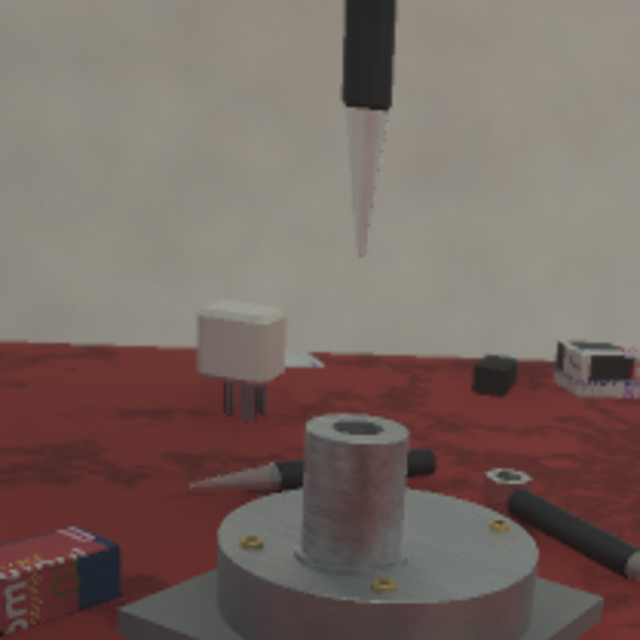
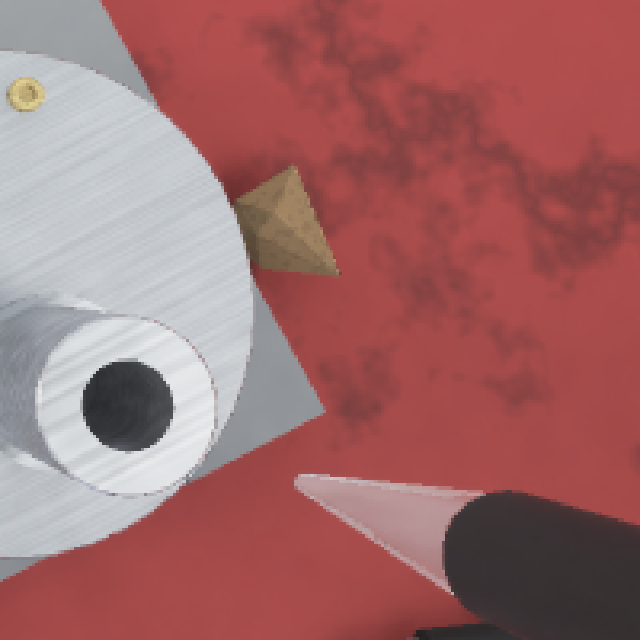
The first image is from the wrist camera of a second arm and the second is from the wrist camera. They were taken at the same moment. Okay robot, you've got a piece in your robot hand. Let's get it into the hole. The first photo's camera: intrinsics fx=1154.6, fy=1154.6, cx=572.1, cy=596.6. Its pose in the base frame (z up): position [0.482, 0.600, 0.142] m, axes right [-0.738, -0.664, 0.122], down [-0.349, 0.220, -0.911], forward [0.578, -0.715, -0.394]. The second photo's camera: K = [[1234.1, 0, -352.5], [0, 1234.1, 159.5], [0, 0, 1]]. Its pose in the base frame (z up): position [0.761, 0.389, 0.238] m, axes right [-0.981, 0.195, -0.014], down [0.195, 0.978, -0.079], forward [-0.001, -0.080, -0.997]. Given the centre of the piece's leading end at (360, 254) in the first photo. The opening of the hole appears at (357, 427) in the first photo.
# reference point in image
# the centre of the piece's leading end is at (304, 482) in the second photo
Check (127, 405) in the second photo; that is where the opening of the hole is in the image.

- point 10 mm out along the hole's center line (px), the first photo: (359, 388)
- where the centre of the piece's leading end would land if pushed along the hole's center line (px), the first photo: (352, 431)
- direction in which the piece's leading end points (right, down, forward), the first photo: [-0.11, 0.91, 0.40]
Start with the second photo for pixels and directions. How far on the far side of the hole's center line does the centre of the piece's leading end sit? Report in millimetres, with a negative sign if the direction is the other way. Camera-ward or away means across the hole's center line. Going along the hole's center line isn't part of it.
3.7
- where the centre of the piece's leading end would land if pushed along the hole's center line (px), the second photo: (148, 427)
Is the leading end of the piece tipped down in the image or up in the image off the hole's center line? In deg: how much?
0°
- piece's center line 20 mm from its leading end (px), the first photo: (364, 162)
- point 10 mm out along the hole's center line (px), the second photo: (156, 414)
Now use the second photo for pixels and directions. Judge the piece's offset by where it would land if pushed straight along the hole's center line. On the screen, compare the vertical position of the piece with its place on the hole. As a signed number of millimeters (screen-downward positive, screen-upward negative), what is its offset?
+2.0 mm
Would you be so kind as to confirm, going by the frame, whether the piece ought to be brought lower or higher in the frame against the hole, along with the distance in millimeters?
Higher, 2.0 mm
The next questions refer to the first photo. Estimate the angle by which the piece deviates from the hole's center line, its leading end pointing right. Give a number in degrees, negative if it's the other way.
0
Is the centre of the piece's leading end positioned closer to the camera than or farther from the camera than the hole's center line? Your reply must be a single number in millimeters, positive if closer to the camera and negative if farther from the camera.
3.9
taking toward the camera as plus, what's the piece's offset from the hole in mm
+3.9 mm
